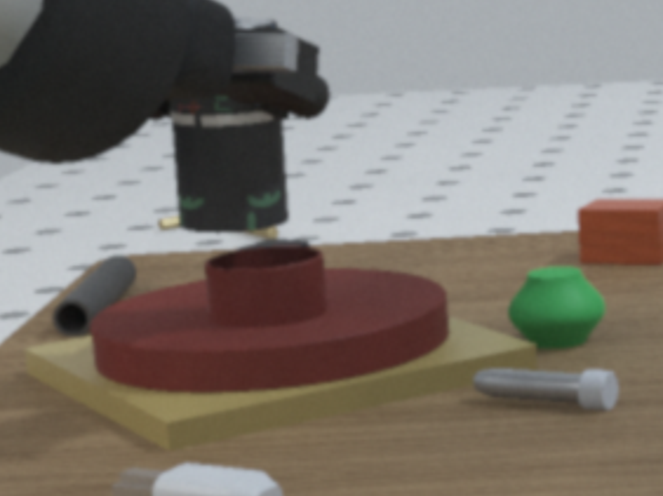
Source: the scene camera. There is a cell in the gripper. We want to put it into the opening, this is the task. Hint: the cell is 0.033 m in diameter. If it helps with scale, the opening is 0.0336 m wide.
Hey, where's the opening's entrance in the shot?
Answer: (264, 257)
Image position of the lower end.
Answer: (234, 223)
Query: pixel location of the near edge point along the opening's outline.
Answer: (265, 268)
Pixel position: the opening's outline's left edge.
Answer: (208, 262)
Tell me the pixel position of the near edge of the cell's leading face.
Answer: (235, 233)
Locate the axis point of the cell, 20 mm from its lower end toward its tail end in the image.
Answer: (230, 158)
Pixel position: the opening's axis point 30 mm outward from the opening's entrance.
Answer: (255, 161)
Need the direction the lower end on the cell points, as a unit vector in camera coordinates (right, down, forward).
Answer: [0.02, 0.98, 0.21]
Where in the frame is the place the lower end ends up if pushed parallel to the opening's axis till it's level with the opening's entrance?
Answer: (238, 261)
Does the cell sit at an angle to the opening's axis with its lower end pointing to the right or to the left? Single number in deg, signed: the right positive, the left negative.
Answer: -1
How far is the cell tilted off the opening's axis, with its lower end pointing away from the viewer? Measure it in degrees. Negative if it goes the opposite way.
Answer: 1
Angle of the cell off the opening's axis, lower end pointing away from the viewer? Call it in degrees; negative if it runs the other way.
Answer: 1
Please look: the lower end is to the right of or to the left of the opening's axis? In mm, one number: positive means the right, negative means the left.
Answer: -7.9
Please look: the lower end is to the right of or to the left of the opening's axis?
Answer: Left
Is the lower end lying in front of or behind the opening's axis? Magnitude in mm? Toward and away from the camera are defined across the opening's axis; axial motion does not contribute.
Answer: Unclear from this view: somewhere between 8.0 mm in front and 8.0 mm behind. A closer look or another angle would help.
